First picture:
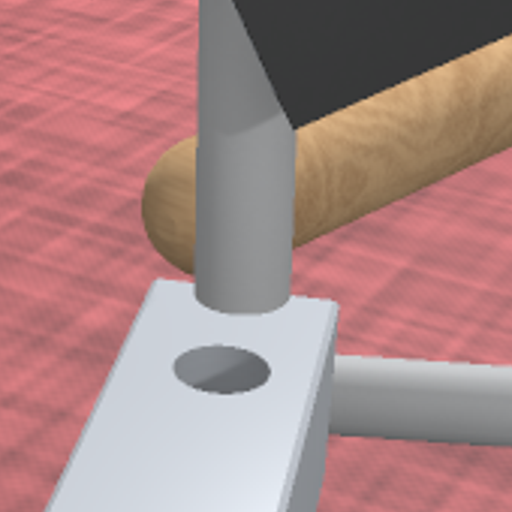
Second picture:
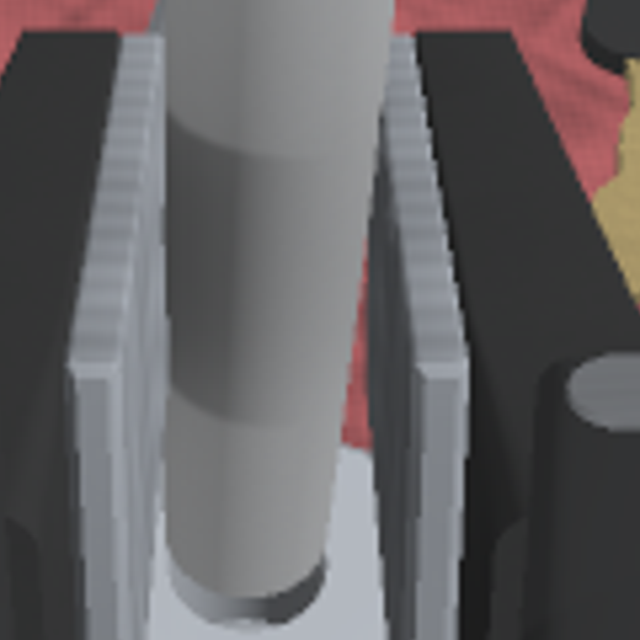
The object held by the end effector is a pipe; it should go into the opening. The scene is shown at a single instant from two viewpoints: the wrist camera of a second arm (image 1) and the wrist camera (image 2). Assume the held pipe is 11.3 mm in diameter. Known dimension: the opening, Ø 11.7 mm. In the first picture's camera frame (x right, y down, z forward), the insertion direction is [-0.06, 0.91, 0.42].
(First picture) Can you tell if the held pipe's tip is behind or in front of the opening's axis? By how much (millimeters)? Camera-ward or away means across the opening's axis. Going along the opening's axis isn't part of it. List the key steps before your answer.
The first picture: tip at (242, 293), opening at (221, 369)
The second picture: tip at (245, 529), opening at (247, 563)
Let g be the gap along the axis, d the offset away from the first picture's camera, and s the offset to the right in the first picture
s ≈ 1.9 mm
In the first picture it looks 9.0 mm out along the axis: 0.87 g + 0.49 d = 9.0
In the second picture it looks -0.2 mm across the axis (right is positive): 0.98 d - 0.2 s = -0.2
Solving: g = 10.2 mm, d = 0.2 mm
Final answer: Behind, 0.2 mm
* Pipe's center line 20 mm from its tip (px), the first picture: (246, 134)
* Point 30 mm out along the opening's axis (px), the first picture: (235, 136)
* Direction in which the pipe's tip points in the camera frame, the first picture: [-0.02, 0.91, 0.40]
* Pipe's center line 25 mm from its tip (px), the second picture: (257, 348)
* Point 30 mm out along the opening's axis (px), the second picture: (252, 373)
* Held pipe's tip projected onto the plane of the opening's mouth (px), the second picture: (244, 585)
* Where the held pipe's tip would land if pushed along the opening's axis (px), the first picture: (237, 369)
